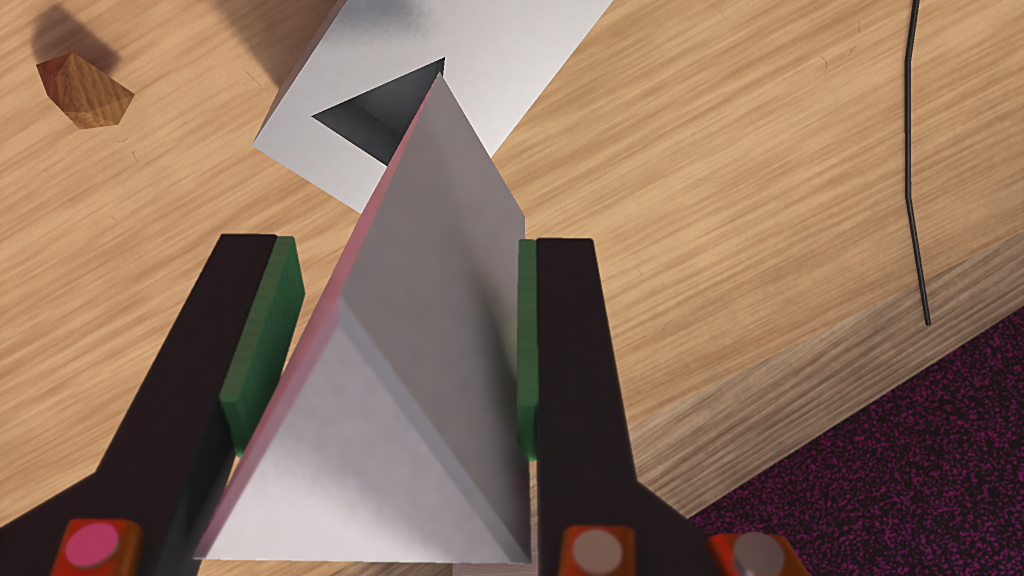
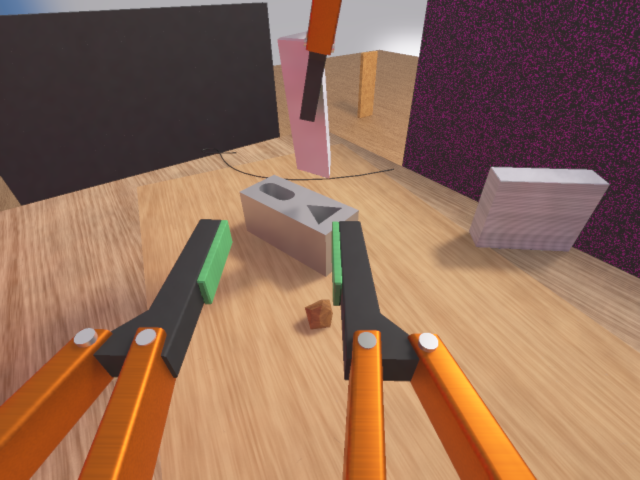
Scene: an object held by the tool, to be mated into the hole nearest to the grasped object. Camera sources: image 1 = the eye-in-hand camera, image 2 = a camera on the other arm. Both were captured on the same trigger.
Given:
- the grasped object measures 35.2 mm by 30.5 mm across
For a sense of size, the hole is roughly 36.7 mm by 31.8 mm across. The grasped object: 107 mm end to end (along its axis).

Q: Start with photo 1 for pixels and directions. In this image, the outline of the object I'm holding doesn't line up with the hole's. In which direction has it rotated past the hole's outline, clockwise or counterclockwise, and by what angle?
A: Counterclockwise, 37°.

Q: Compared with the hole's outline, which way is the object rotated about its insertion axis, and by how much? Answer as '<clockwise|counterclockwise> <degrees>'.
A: counterclockwise 37

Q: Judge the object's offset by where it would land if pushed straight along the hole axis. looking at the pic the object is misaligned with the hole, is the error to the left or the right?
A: to the right

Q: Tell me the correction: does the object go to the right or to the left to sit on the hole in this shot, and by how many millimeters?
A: To the left, 10.2 millimeters

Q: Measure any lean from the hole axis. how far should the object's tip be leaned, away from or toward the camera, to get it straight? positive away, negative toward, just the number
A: -3°

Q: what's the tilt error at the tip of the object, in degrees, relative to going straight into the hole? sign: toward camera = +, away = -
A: -3°

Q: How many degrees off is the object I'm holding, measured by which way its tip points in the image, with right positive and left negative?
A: 7°

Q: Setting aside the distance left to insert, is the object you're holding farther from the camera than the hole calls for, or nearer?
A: Nearer
